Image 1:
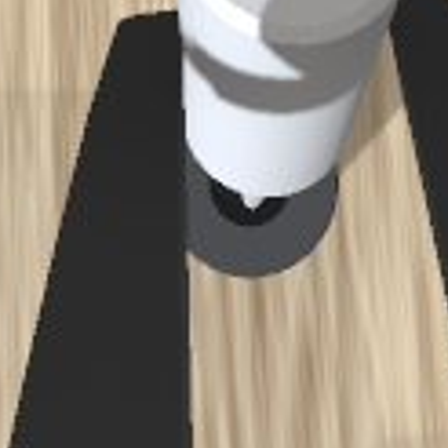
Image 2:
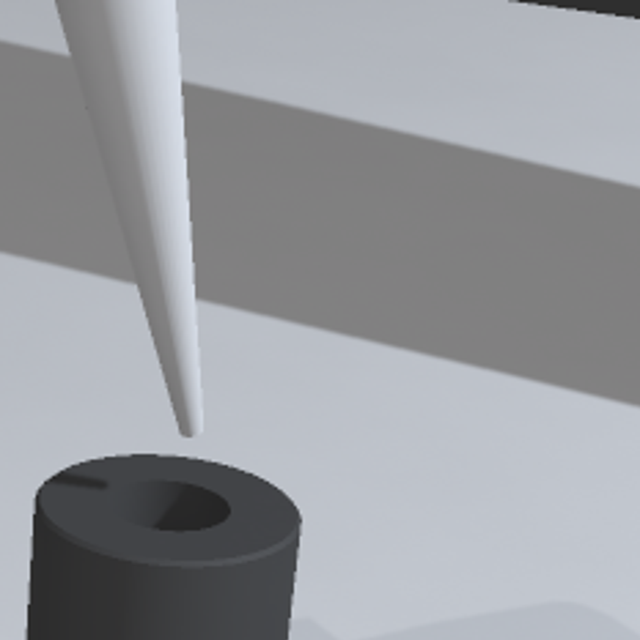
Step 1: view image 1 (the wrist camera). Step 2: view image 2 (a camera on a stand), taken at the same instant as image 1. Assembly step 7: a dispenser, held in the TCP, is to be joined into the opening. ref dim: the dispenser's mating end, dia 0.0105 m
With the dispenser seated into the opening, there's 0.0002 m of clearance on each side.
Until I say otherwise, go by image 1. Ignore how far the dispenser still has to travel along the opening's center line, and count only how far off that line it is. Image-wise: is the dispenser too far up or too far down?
Too far down
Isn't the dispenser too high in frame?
No
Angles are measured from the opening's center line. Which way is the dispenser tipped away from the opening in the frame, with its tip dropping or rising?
dropping
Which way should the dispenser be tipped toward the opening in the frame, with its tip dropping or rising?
rising
